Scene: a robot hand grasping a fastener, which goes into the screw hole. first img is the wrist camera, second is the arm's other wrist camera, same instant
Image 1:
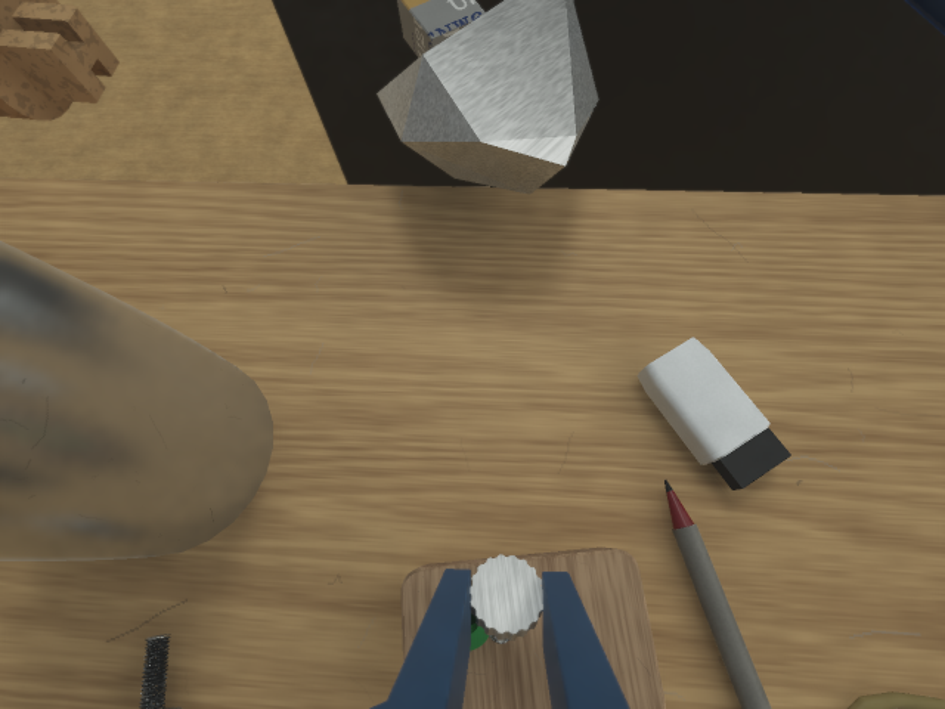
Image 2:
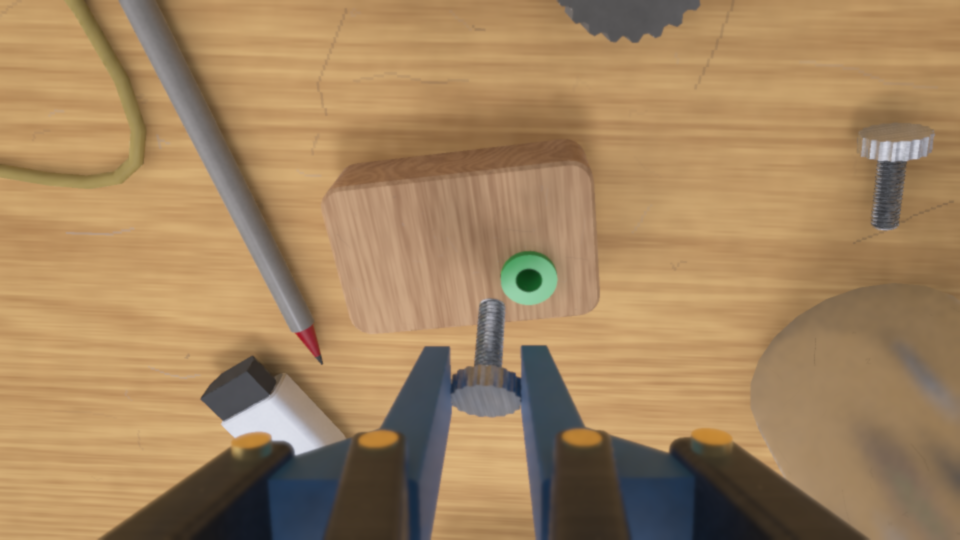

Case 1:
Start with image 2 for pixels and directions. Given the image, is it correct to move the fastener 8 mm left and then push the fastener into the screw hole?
No. That move goes the wrong way. Swing the fastener's rear end 2° right and 25° closer to the camera, pivoting on its tip. Move the fastener 8 mm right. Then slide it straight in.
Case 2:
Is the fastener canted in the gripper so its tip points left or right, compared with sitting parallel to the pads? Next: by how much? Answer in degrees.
right, 4°
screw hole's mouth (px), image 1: (466, 620)
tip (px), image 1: (500, 629)
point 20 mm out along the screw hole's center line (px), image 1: (461, 637)
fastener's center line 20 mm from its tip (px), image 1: (506, 597)
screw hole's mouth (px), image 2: (528, 280)
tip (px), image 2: (492, 305)
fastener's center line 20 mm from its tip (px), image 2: (486, 388)
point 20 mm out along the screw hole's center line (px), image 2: (531, 326)
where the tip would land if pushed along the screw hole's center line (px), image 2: (493, 280)
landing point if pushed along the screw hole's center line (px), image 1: (499, 620)
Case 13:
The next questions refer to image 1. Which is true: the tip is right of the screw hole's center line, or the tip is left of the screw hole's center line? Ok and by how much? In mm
right, 8 mm
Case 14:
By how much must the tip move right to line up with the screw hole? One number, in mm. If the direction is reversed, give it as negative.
-8
